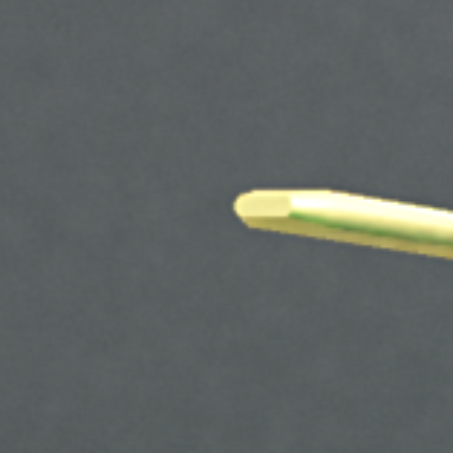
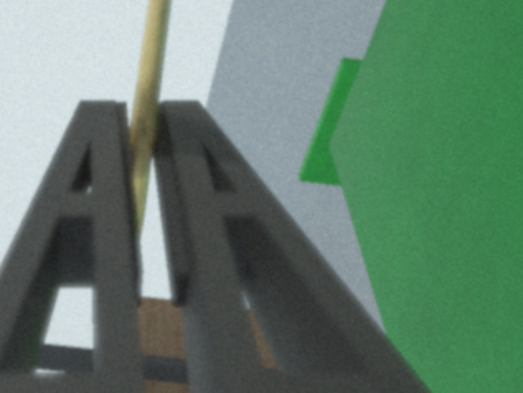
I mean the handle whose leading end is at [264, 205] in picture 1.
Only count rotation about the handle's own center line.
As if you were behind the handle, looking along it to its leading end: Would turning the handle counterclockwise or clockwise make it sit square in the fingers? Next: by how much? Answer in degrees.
5° counterclockwise
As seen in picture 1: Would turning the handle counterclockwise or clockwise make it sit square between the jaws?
clockwise
